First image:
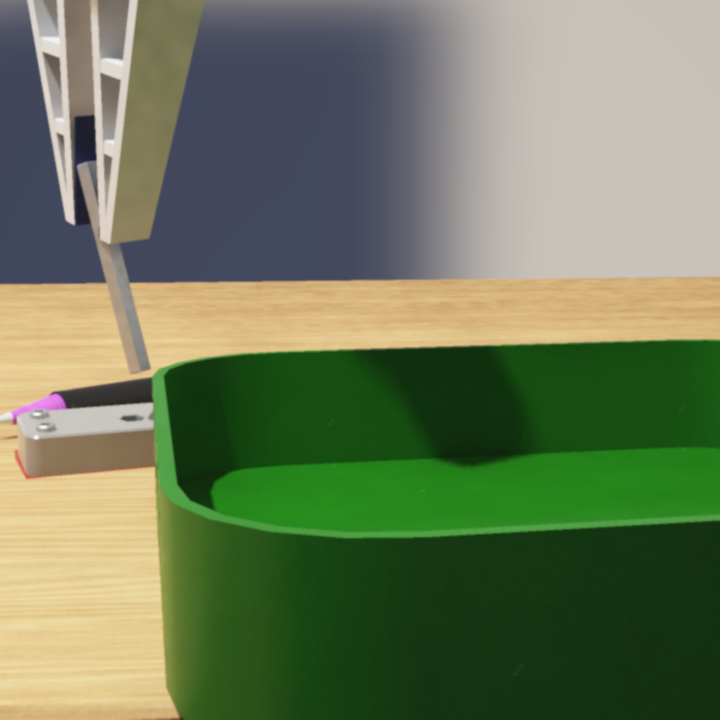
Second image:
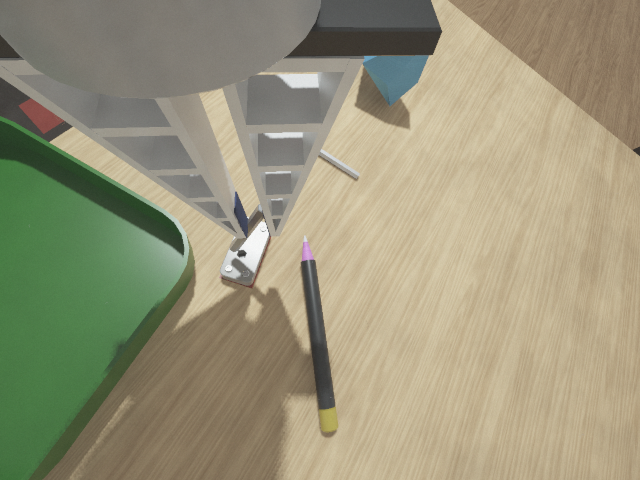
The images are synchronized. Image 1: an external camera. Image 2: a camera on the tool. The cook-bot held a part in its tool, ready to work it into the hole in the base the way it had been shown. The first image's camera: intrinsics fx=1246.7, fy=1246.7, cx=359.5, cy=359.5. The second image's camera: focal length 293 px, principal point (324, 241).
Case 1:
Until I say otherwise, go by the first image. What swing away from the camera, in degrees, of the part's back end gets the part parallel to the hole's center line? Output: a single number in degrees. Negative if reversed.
-15
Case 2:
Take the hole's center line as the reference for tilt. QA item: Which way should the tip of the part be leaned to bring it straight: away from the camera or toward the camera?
The tip should be leaned 15° away from the camera.
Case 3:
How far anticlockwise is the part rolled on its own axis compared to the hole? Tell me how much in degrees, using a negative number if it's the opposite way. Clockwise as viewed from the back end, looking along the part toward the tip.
19
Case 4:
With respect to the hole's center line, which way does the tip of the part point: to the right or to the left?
Right
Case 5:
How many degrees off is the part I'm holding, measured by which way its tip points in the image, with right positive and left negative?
13°
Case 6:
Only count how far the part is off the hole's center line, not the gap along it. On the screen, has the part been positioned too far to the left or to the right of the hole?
It has been positioned too far to the right.
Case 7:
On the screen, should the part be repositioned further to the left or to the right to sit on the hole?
It should be repositioned further to the left.
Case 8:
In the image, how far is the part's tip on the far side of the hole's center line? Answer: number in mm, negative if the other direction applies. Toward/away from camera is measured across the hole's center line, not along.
-3.4
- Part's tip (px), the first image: (140, 372)
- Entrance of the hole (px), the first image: (132, 417)
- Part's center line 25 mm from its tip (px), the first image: (116, 278)
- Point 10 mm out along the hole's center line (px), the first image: (131, 381)
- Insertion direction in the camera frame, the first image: [-0.03, 0.97, 0.24]
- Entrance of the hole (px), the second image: (241, 254)
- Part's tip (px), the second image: (233, 248)
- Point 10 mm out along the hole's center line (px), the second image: (240, 249)
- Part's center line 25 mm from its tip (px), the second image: (245, 232)
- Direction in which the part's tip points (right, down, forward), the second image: [-0.51, 0.39, 0.77]
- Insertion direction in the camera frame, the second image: [-0.20, 0.34, 0.92]
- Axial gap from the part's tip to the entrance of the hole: 13.3 mm
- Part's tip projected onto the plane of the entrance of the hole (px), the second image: (235, 254)
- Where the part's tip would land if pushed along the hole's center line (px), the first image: (141, 421)
